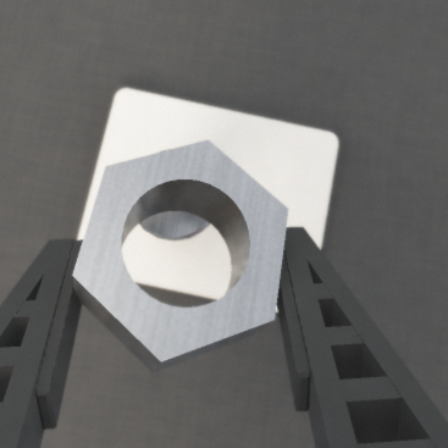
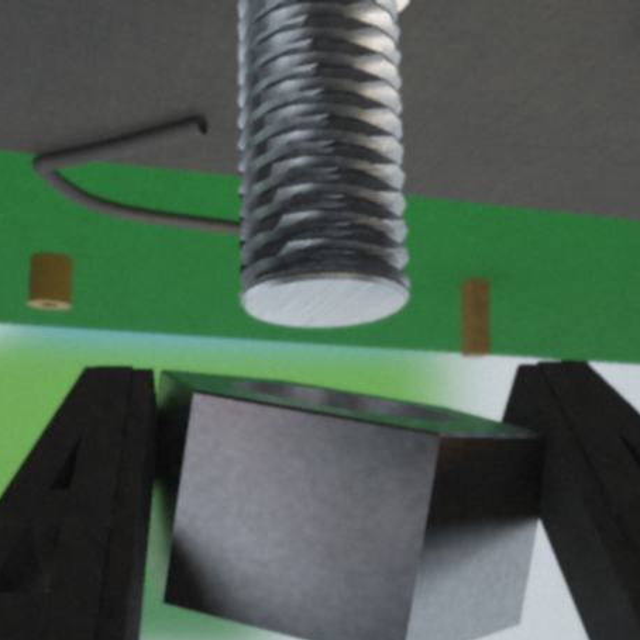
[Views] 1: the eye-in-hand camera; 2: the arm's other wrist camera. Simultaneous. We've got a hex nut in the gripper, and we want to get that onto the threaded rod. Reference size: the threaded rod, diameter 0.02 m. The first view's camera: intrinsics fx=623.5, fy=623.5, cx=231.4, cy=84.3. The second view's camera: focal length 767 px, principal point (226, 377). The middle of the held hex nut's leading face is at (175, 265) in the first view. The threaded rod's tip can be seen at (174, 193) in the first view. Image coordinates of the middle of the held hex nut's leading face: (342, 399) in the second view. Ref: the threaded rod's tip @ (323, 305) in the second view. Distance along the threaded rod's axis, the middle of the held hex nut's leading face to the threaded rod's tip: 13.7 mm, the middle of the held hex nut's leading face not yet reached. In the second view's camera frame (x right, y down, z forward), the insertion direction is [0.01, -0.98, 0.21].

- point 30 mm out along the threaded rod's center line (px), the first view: (169, 180)
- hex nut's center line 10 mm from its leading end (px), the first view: (181, 251)
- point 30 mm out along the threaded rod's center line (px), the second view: (329, 573)
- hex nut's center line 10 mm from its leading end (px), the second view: (326, 504)
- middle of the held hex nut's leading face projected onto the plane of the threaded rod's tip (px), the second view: (339, 261)
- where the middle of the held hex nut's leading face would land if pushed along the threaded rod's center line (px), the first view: (177, 262)
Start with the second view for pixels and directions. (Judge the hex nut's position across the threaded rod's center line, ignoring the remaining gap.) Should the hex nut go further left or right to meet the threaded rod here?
left
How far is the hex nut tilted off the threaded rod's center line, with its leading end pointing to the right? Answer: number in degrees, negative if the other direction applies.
10
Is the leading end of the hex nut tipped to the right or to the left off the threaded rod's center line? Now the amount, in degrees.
10° right
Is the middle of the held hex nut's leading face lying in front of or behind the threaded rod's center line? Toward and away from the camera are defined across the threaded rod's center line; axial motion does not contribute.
in front
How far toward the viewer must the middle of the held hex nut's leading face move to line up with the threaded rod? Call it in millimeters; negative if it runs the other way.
-14.1
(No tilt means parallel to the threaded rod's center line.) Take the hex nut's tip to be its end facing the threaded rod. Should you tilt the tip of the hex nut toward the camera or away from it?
away
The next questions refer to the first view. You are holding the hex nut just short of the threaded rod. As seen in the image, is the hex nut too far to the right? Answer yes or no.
Yes
